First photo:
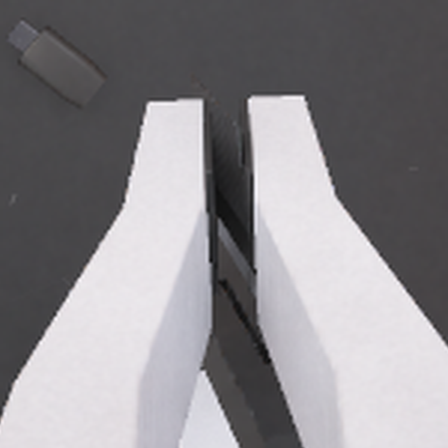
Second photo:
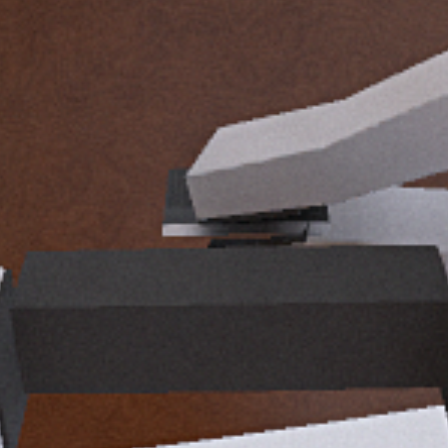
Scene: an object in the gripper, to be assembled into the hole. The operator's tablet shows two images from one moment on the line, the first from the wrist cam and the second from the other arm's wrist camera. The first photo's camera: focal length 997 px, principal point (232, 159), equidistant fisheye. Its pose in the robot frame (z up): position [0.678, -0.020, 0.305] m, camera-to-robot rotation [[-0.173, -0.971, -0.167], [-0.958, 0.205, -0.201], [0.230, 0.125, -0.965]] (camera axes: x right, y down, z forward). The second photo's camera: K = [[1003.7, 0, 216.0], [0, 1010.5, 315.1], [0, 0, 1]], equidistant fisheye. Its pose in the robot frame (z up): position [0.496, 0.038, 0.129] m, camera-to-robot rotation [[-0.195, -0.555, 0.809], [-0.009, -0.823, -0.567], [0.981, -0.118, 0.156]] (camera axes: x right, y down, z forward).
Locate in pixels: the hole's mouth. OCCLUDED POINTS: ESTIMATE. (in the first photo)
(243, 316)

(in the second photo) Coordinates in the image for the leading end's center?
(247, 236)

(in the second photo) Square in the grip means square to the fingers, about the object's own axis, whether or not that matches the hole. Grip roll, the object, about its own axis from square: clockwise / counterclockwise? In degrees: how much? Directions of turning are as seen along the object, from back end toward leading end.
counterclockwise, 13°

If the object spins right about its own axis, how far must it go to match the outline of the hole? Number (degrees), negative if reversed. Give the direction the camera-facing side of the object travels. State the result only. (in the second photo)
0

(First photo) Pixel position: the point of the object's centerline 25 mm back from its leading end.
(212, 101)

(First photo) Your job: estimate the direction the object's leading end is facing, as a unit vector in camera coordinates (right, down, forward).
[0.12, 0.93, 0.36]

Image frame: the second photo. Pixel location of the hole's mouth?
(231, 279)

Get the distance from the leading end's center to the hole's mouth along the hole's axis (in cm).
1.20 cm

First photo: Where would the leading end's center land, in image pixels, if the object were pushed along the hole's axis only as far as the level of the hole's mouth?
(243, 325)

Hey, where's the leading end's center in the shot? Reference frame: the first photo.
(233, 257)

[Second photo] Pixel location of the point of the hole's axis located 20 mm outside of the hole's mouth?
(230, 217)

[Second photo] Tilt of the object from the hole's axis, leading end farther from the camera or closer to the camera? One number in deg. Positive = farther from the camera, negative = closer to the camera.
0

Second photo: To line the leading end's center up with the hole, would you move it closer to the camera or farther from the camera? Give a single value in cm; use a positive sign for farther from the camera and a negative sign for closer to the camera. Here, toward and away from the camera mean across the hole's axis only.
0.08

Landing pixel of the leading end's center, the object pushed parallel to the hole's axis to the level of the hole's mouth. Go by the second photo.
(248, 274)
